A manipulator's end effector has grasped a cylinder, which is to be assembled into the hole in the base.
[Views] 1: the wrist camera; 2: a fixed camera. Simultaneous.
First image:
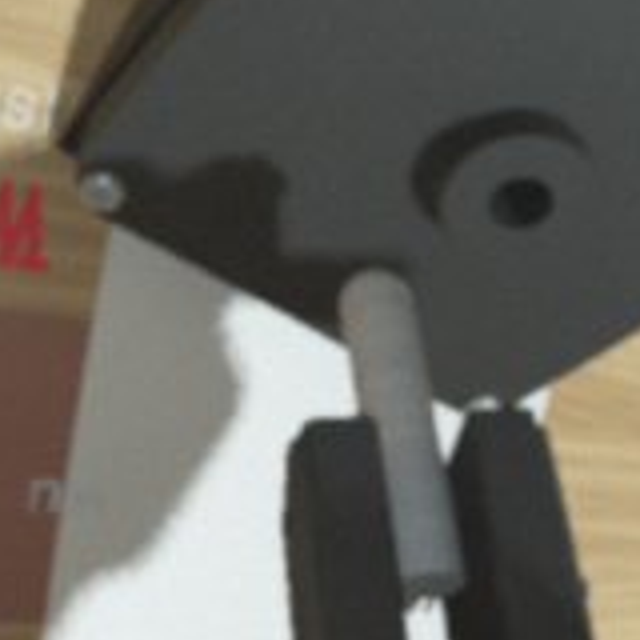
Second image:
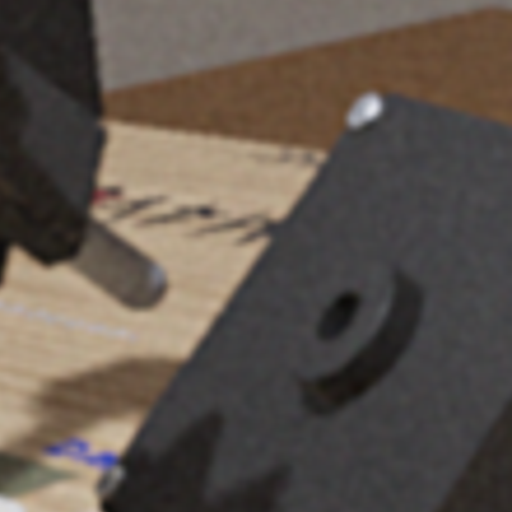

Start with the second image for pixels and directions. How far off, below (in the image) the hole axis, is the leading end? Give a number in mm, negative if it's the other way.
14.2

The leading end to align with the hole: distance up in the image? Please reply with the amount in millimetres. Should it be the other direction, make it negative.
14.2

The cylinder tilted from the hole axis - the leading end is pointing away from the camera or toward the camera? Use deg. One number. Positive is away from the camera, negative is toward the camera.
8

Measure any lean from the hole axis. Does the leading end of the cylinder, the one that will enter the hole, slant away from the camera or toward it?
away

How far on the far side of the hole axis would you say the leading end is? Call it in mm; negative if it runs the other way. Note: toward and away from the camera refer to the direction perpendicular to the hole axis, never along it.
17.6

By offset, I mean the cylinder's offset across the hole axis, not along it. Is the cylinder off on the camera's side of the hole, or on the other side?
the other side
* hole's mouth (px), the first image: (521, 203)
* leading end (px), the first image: (371, 279)
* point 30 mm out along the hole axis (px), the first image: (558, 367)
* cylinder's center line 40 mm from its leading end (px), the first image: (423, 584)
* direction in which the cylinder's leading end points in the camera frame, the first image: [-0.06, -0.89, 0.45]
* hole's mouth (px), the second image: (338, 316)
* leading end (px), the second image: (159, 298)
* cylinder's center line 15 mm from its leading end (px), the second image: (92, 249)
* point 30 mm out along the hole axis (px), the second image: (196, 210)
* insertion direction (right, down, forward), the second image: [0.65, 0.55, 0.52]
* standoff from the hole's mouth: 18.2 mm
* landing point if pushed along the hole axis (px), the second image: (243, 358)
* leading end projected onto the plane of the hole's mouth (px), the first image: (364, 186)

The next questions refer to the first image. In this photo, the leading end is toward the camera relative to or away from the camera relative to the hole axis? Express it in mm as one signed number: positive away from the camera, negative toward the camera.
-7.4

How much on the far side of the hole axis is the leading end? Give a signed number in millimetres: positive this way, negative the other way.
-7.4

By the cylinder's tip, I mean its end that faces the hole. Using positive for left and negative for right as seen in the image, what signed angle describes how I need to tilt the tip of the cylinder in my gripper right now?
-5°

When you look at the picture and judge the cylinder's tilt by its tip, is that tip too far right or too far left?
The tip is too far left.

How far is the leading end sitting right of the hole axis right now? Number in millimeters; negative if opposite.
-21.4

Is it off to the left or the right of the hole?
left
